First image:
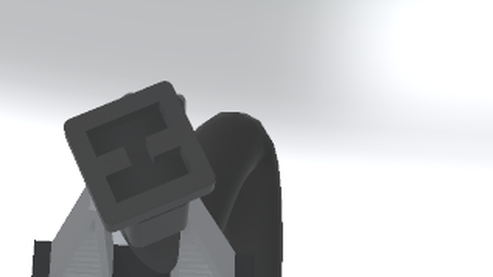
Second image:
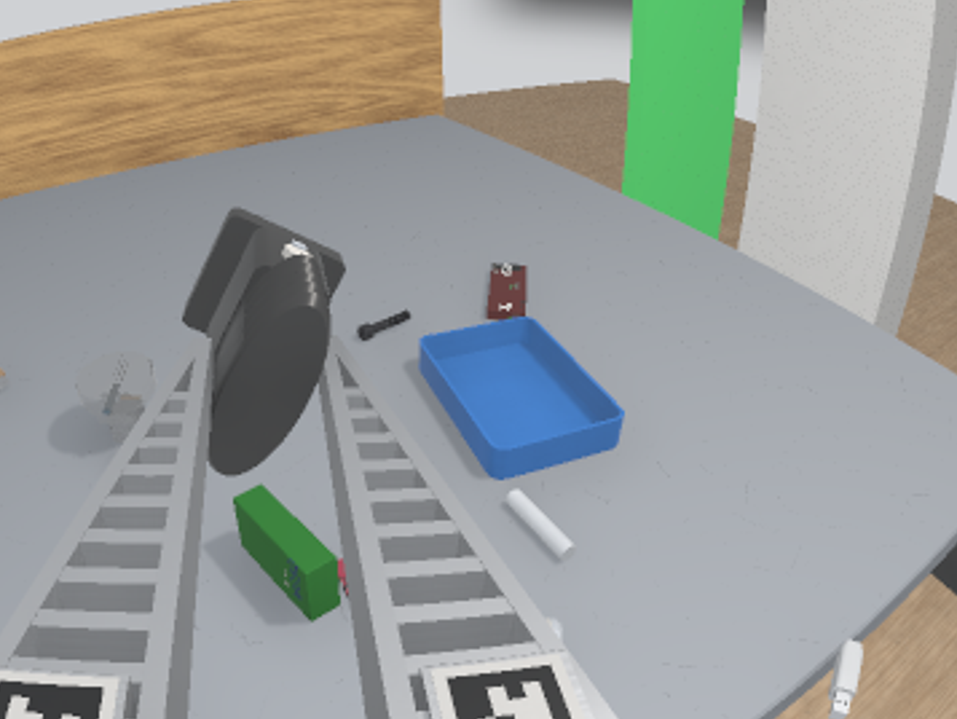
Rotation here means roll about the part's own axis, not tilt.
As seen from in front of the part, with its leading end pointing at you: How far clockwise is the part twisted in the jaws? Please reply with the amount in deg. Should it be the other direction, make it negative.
-26.1

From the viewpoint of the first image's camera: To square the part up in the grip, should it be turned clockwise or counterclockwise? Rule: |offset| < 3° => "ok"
Clockwise

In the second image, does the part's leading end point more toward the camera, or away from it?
Away

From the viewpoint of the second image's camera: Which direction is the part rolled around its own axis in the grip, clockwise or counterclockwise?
Clockwise
